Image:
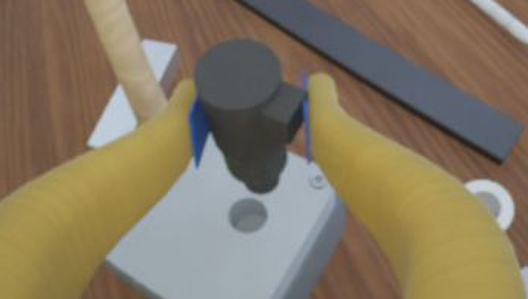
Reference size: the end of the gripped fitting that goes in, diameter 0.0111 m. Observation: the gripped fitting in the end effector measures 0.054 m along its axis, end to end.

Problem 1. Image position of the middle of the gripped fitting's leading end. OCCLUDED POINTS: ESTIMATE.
[261, 178]
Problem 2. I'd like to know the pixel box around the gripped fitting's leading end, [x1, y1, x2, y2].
[244, 163, 278, 194]
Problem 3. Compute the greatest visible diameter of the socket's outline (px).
40
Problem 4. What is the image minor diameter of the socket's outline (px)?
35
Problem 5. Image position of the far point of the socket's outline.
[242, 198]
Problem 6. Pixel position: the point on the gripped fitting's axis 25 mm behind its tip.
[251, 139]
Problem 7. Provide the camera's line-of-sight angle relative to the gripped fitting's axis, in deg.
26
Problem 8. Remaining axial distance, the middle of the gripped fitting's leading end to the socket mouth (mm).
11.0 mm
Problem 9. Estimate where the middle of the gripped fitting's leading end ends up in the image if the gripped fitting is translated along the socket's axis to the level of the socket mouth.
[265, 193]
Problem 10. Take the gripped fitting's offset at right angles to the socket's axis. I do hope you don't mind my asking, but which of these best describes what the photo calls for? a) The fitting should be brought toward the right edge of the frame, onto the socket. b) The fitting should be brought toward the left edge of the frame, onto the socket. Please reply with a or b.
b
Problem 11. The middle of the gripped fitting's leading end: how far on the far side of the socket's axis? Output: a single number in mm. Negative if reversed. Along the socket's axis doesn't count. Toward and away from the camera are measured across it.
5.7
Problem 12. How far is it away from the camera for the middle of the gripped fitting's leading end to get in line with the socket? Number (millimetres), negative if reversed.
-5.7
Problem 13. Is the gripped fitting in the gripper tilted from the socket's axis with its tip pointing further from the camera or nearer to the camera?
further
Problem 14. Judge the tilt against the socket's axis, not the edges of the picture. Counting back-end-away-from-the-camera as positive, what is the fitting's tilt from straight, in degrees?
-2 degrees
